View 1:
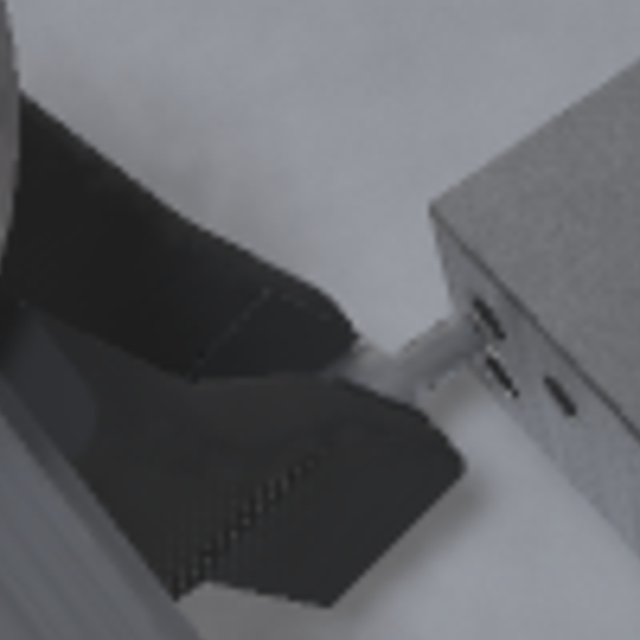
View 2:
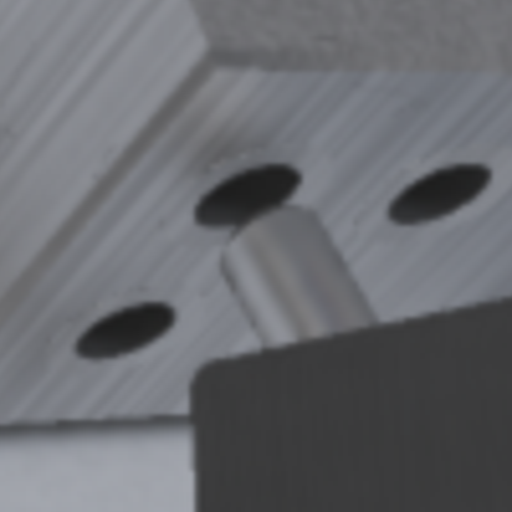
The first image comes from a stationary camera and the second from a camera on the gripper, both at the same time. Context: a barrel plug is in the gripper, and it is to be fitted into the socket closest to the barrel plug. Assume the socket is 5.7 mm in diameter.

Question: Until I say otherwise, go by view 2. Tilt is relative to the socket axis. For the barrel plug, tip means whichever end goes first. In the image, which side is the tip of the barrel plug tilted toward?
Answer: Left
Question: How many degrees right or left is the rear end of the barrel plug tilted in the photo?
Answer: 7° right.
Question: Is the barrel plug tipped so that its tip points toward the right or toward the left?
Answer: Its tip points toward the left.
